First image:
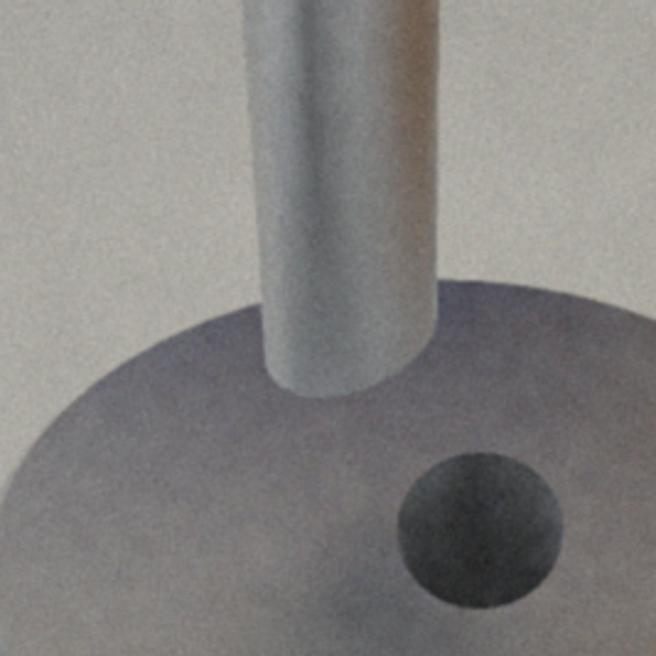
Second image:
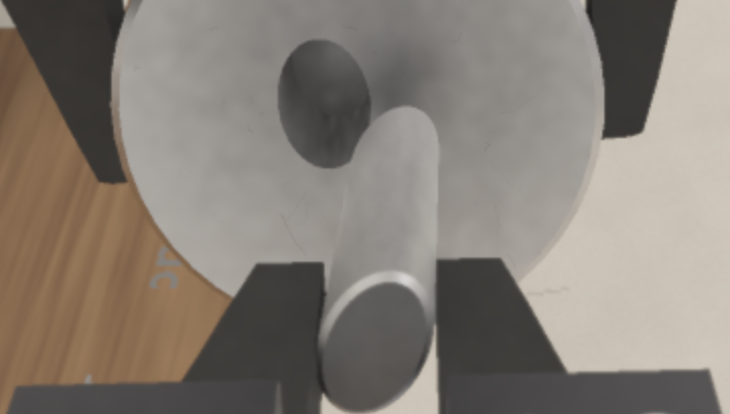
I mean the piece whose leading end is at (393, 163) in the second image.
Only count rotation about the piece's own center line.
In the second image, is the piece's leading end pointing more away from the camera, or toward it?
away

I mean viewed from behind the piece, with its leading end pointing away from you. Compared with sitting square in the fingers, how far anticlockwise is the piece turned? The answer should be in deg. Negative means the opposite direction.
-23
